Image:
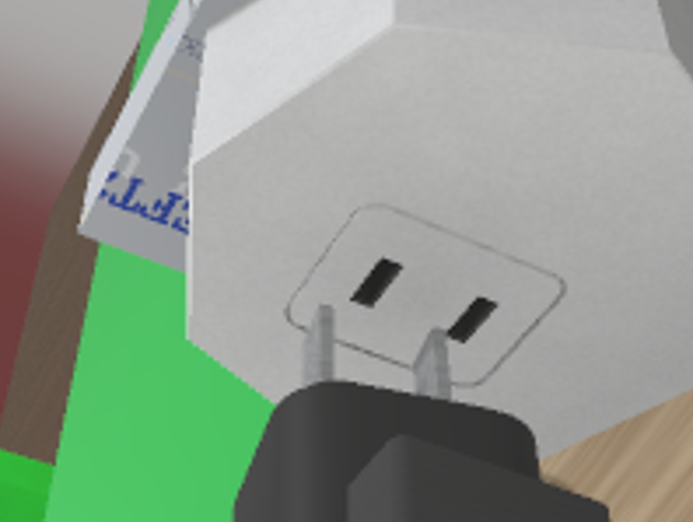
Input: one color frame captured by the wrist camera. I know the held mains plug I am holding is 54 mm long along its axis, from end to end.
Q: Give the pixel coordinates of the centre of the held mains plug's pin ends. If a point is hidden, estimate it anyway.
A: (374, 333)
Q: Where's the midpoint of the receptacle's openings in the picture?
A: (424, 302)
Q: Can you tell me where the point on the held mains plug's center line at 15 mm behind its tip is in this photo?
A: (379, 440)
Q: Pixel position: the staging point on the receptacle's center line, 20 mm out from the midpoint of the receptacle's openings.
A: (430, 437)
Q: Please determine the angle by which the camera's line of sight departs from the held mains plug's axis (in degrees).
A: 47°
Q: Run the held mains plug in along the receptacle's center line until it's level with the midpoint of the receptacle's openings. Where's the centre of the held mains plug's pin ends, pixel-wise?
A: (373, 276)
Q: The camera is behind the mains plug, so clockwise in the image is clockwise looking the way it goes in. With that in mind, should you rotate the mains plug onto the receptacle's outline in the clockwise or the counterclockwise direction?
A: Rotate it in the clockwise direction.
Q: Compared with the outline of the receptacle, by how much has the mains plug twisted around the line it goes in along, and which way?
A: Anticlockwise, 11°.
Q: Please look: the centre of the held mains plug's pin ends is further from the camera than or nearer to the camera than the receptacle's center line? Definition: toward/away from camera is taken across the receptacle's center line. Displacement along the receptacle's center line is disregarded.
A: nearer
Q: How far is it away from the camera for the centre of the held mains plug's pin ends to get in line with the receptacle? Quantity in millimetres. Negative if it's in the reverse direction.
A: 4
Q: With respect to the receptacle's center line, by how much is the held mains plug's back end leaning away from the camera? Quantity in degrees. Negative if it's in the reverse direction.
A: 0
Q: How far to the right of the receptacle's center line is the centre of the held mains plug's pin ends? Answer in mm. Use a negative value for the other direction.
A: -6
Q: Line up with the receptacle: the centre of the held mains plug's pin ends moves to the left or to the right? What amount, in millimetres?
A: right, 6 mm
